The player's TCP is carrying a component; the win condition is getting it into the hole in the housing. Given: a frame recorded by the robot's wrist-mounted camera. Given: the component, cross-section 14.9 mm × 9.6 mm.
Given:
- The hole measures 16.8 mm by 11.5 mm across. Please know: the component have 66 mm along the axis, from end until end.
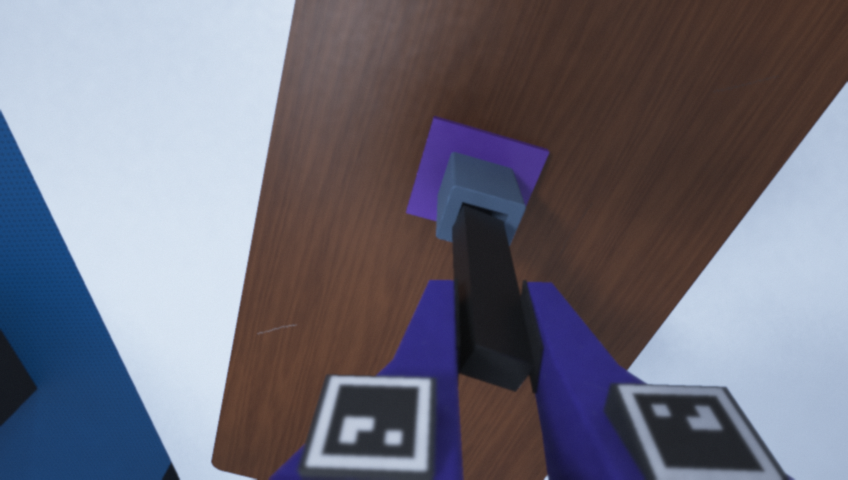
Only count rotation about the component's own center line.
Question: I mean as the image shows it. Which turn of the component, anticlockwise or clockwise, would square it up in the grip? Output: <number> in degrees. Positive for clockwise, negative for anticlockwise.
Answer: -23

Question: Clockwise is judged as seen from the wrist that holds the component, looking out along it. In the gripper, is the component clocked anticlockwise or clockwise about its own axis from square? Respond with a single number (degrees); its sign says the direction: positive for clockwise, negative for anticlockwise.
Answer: 23

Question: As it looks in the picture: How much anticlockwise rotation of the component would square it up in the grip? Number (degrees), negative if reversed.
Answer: 23

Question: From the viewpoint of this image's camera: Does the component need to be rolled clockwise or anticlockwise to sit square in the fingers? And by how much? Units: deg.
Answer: anticlockwise, 23 degrees
